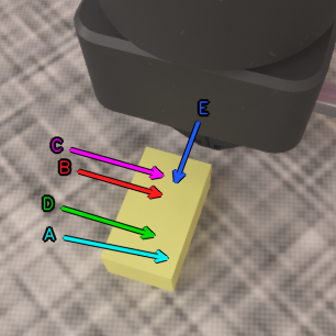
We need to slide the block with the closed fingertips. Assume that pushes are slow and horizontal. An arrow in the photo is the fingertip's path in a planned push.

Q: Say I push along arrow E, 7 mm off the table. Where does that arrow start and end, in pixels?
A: From (198, 122) to (176, 181)

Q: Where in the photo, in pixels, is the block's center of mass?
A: (159, 218)

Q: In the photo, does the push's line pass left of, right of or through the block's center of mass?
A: Through it

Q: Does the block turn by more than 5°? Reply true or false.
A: false
